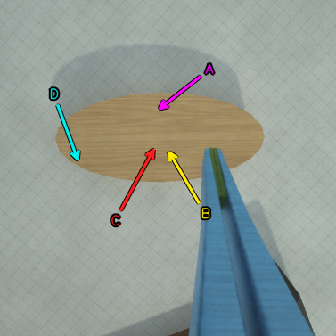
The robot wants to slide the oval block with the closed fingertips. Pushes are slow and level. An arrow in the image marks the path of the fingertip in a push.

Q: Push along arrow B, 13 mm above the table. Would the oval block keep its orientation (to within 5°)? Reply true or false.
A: true
